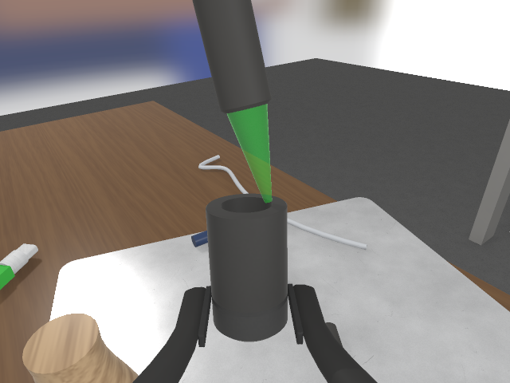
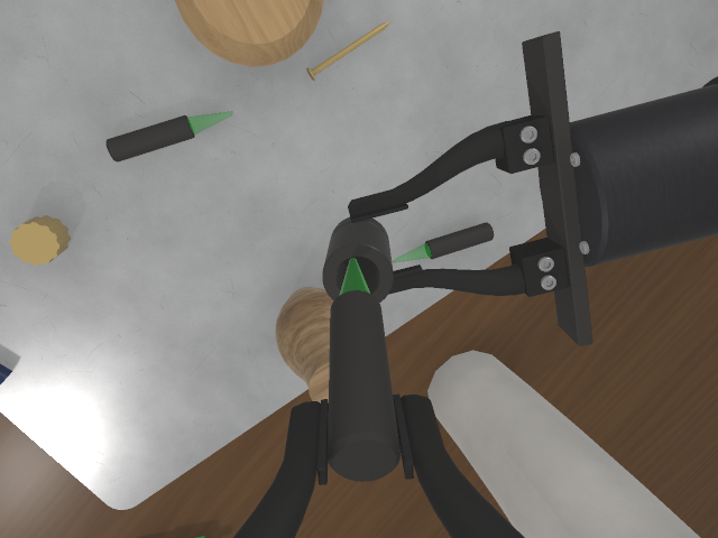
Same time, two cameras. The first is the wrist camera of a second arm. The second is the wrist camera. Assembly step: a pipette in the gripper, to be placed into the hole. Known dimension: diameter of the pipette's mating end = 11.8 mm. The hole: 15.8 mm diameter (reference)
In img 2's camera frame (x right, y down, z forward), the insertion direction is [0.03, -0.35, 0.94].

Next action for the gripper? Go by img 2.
Swing the pipette's tail end 3.9° left and 10.7° toward the camera, pivoting on its leading end. Shift the pipette 2.0 mm right and 6.3 mm away from the camera. Then guide it straight in.
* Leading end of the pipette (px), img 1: [268, 201]
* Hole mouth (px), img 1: [246, 204]
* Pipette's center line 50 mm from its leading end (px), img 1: [227, 26]
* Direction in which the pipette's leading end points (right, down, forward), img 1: [0.23, 0.93, 0.27]
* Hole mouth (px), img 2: [357, 277]
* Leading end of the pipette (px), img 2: [353, 260]
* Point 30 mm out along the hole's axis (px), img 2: [355, 315]
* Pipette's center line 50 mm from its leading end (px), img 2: [358, 359]
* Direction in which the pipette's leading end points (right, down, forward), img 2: [-0.03, -0.52, 0.85]
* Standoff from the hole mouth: 0.7 mm
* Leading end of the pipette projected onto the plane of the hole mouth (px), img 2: [353, 260]
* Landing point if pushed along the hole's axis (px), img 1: [268, 203]
